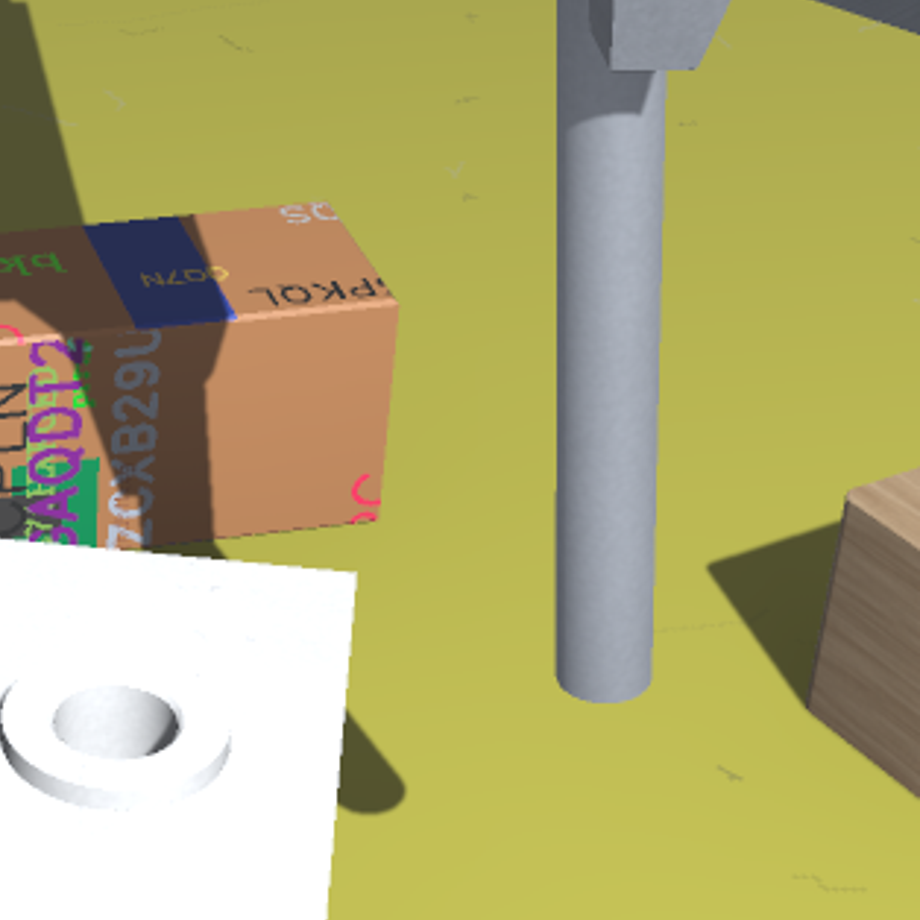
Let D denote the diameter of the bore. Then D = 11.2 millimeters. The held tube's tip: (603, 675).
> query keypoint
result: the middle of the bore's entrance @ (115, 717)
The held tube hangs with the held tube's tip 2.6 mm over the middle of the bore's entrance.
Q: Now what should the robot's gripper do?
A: Tilt the held tube's back end 6.2° right, pivoting on its tip. Move the held tube 42.4 mm left and 10.8 mm toward the camera. Then guide it straight in.
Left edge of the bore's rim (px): (54, 711)
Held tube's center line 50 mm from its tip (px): (610, 178)
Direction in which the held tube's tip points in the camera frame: [0.12, 0.84, 0.52]
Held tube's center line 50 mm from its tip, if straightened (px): (678, 174)
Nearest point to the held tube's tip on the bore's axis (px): (116, 694)
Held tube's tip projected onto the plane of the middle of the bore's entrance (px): (600, 698)
